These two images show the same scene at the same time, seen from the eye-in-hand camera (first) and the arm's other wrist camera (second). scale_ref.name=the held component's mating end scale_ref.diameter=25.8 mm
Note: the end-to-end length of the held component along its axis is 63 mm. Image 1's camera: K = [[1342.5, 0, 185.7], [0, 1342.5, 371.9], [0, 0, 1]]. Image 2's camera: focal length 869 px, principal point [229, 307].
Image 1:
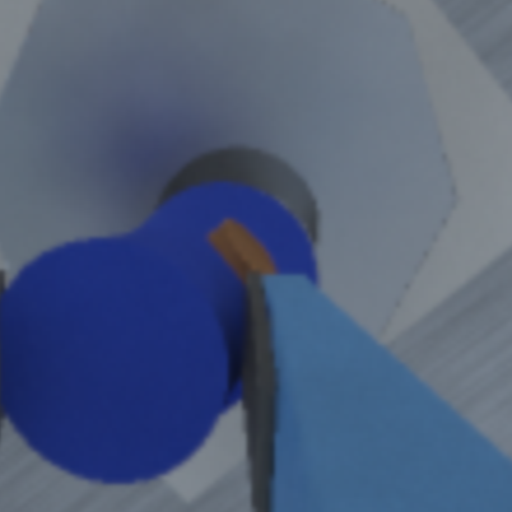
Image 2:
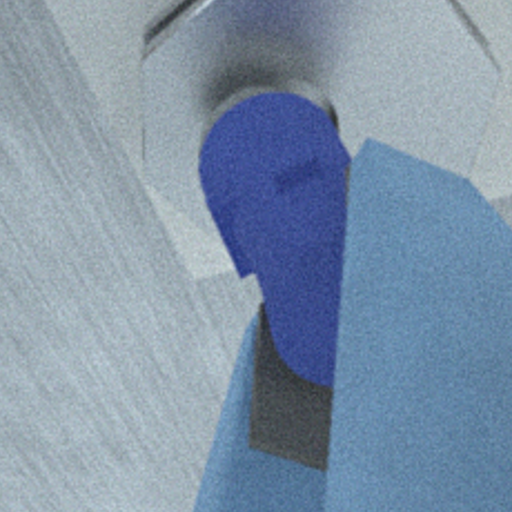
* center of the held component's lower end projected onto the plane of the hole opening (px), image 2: [257, 127]
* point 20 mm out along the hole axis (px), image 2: [281, 193]
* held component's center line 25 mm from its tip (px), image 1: [195, 298]
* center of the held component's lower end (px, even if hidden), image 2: [258, 145]
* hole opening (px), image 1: [236, 229]
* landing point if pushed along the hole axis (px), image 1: [236, 255]
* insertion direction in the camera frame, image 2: [-0.02, -0.72, 0.69]
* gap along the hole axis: 6.4 mm
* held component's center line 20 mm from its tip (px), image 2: [285, 186]
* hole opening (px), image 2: [276, 133]
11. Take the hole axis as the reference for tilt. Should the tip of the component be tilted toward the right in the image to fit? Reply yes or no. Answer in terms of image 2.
yes
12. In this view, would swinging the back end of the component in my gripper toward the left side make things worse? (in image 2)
No
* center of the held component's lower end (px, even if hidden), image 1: [238, 267]
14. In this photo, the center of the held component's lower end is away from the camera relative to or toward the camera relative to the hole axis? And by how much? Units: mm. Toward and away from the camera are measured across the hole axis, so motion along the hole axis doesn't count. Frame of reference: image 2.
1.9 mm toward
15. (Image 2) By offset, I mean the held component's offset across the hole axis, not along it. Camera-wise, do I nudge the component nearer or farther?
farther
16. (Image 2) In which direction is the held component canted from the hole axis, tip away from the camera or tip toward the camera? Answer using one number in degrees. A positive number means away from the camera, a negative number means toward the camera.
12
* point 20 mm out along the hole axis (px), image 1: [242, 265]
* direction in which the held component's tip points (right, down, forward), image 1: [0.28, -0.25, 0.93]
